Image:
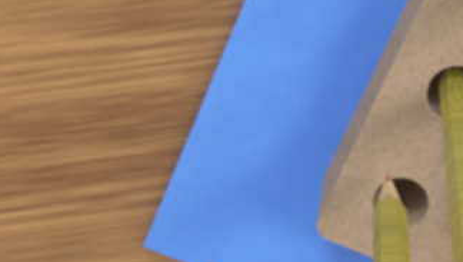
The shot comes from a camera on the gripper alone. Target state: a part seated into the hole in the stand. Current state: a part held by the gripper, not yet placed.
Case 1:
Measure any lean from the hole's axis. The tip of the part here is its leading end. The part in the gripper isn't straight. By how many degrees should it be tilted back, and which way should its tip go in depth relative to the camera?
3.4°, tip away from the camera
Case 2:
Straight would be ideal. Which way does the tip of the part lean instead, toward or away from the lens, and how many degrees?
Toward the lens, 3.4°
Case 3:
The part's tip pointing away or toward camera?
toward
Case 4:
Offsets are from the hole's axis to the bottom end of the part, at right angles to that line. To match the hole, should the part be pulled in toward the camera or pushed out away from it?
Pushed out
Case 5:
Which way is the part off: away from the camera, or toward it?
toward
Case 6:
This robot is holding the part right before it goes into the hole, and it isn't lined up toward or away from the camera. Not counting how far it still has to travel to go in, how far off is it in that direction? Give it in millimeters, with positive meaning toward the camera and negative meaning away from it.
+8.7 mm
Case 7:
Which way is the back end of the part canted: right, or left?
It's canted right.
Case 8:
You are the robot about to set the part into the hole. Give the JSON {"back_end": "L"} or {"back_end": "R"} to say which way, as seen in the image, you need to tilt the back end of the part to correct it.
{"back_end": "L"}
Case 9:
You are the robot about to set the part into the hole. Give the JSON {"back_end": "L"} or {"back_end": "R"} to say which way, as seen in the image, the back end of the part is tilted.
{"back_end": "R"}
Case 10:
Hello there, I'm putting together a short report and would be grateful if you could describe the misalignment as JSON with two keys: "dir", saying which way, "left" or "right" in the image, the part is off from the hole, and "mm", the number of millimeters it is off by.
{"dir": "left", "mm": 3.0}
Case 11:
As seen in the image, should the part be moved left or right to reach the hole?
Right
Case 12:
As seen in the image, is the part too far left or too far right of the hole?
Too far left
